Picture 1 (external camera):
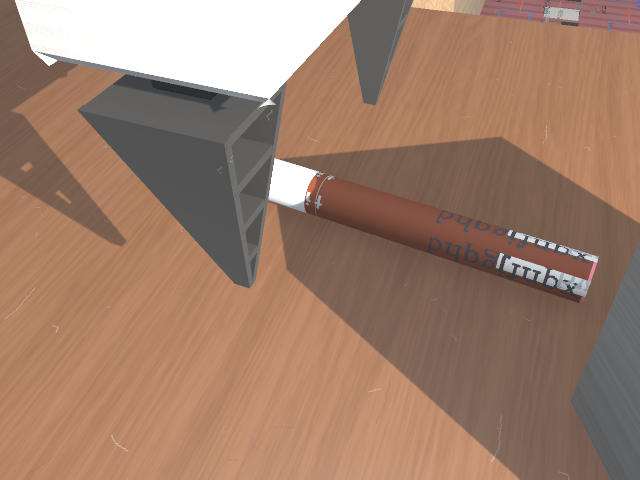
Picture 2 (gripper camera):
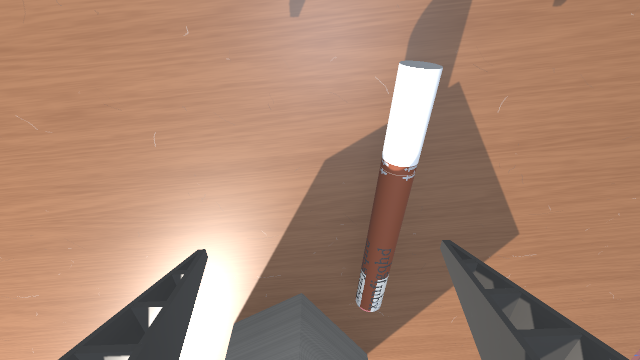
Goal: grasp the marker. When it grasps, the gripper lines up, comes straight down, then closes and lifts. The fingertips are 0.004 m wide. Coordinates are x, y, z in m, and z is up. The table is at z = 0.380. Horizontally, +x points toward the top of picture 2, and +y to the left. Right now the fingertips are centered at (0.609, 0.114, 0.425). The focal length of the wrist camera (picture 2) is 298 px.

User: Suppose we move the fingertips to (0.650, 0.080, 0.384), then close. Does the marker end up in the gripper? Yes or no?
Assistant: Yes
